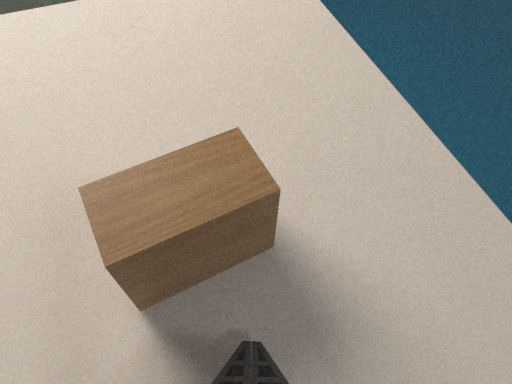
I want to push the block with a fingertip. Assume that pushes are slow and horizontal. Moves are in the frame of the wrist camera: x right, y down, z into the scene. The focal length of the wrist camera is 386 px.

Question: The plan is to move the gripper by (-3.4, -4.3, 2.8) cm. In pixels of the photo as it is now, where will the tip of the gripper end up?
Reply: (181, 242)

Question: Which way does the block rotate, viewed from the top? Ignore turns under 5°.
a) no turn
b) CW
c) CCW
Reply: b
